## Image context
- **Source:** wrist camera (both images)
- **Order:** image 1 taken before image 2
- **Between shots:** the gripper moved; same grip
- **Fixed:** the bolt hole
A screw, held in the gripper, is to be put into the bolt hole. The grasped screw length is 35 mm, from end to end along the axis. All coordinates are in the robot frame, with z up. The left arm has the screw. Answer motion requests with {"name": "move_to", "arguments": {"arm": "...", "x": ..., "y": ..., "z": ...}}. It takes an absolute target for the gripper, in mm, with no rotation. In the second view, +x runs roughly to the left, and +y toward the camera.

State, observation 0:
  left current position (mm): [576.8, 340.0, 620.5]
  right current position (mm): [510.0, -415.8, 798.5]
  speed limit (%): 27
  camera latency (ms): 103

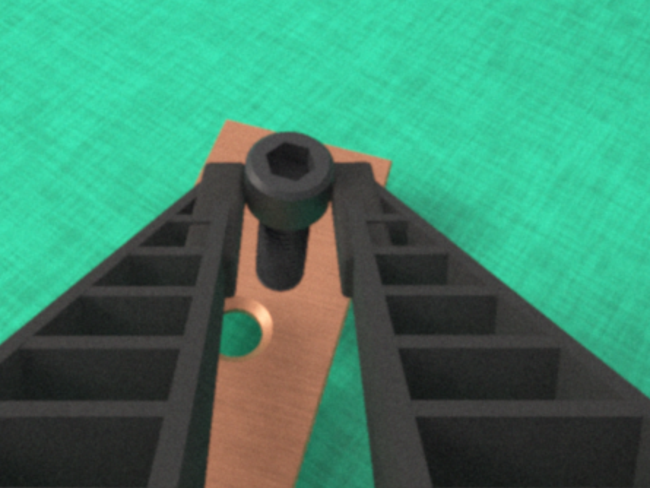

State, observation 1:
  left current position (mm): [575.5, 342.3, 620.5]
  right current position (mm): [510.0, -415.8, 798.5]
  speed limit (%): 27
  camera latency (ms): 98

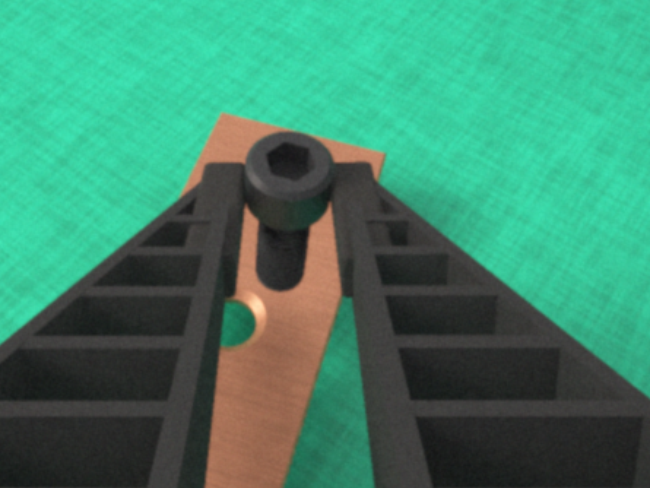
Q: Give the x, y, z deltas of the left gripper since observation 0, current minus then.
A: [-1.3, 2.3, 0.0]

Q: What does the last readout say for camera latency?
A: 98 ms

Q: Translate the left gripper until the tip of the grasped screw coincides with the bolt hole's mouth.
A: {"name": "move_to", "arguments": {"arm": "left", "x": 585.6, "y": 346.3, "z": 608.8}}
